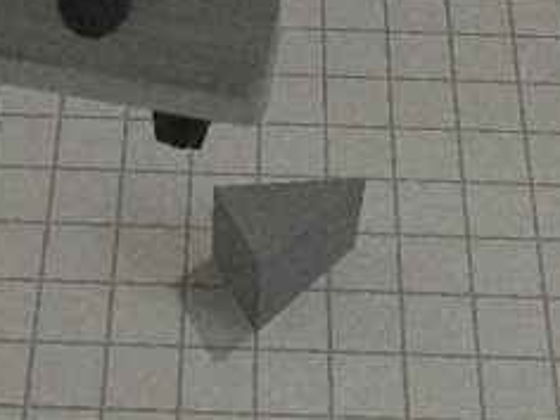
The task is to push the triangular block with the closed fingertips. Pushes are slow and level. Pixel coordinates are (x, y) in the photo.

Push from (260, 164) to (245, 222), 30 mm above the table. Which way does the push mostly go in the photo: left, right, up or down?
down

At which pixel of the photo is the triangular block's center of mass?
(277, 245)

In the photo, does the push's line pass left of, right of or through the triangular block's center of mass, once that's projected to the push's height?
Left of it

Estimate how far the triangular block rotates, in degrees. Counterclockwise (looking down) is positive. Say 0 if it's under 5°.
29
